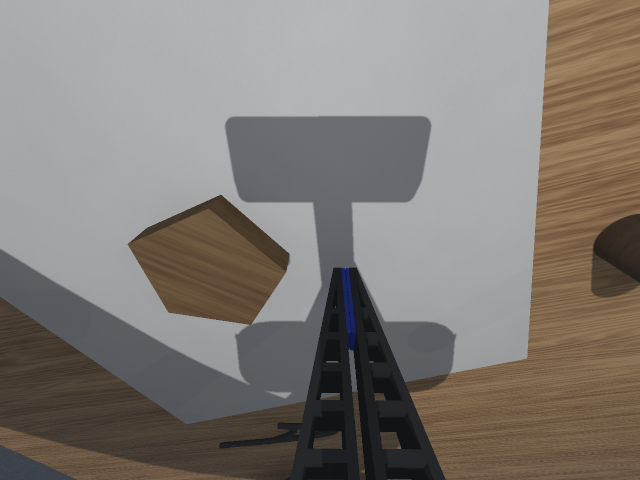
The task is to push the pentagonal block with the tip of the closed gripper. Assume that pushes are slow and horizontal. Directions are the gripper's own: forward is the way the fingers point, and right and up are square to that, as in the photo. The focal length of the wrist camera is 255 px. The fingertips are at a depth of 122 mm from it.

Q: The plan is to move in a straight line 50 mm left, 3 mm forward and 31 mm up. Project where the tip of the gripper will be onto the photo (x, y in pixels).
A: (227, 219)

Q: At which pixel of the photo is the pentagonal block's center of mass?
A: (215, 267)

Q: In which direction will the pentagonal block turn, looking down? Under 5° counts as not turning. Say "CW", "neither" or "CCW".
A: CCW

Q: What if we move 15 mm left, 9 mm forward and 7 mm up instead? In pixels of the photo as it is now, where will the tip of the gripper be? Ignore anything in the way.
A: (313, 253)
